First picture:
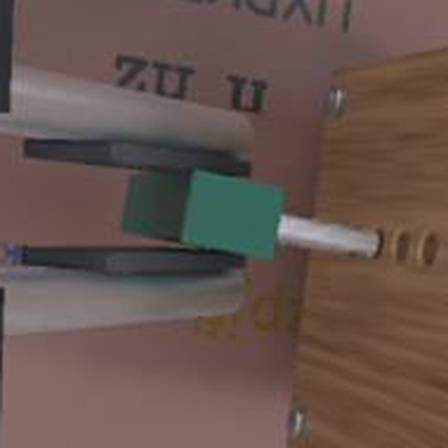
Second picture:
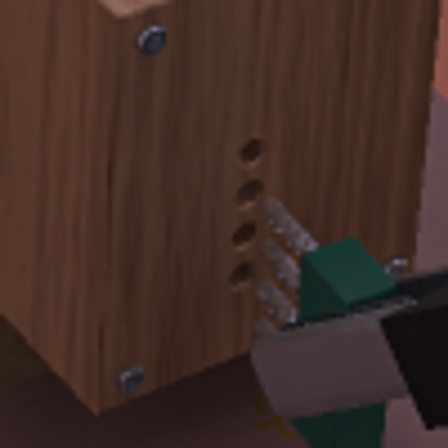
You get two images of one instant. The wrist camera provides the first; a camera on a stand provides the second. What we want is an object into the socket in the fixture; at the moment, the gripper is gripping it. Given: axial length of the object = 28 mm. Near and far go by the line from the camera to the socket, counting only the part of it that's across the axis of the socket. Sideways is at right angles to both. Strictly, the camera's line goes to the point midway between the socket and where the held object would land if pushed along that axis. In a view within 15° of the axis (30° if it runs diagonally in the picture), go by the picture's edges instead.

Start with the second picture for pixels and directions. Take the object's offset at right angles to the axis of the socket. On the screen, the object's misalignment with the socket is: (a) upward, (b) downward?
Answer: (b) downward

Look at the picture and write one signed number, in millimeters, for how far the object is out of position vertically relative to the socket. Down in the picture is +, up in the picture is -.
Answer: +4.0 mm

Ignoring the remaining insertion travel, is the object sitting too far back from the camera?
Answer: Yes.

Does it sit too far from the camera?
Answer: Yes.

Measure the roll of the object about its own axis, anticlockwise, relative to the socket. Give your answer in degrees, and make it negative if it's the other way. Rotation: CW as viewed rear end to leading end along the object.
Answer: 1

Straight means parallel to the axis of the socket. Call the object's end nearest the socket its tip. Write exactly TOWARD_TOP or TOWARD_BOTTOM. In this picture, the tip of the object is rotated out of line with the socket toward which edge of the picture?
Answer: TOWARD_TOP

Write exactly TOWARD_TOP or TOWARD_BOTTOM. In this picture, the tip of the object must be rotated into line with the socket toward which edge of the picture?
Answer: TOWARD_BOTTOM

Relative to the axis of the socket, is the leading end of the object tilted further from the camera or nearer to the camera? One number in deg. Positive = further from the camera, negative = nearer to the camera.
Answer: 2

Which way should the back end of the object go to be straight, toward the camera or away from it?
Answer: Away from the camera, by 2°.

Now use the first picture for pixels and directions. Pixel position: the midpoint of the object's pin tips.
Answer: (337, 240)

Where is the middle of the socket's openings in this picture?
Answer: (387, 244)

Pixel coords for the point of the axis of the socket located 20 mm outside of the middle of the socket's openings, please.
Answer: (253, 227)

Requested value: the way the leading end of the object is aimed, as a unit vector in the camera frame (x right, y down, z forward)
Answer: [0.91, 0.14, 0.39]

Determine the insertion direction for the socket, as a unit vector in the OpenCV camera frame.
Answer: [0.92, 0.08, 0.39]

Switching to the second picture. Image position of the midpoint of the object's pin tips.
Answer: (264, 267)

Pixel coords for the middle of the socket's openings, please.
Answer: (247, 215)

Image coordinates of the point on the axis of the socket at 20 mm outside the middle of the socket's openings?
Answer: (327, 291)

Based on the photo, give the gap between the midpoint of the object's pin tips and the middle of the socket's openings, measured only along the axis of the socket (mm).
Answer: 4.5 mm

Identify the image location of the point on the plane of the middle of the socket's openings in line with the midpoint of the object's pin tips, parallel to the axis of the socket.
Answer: (246, 250)

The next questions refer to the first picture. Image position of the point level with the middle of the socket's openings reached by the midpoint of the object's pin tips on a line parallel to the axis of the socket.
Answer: (366, 244)
